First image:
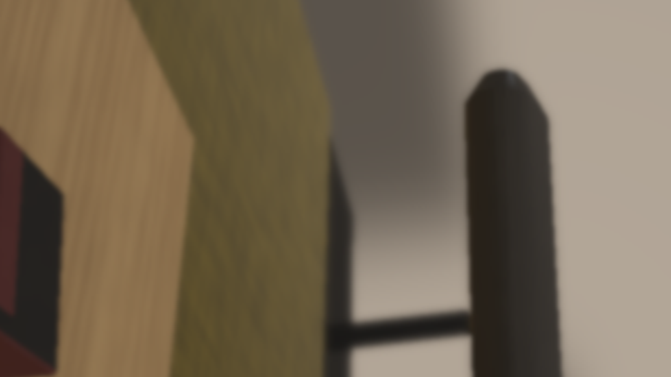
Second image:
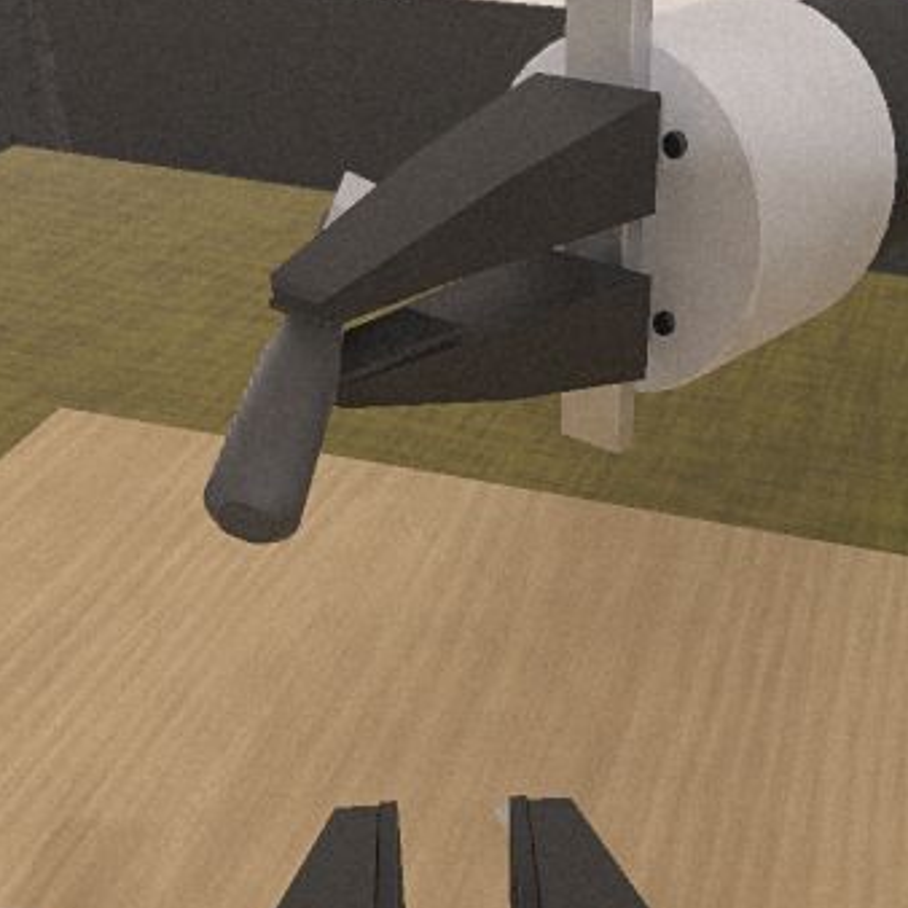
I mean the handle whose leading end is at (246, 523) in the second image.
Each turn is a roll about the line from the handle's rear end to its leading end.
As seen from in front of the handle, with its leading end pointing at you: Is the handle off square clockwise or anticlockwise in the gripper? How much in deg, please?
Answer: 26° clockwise
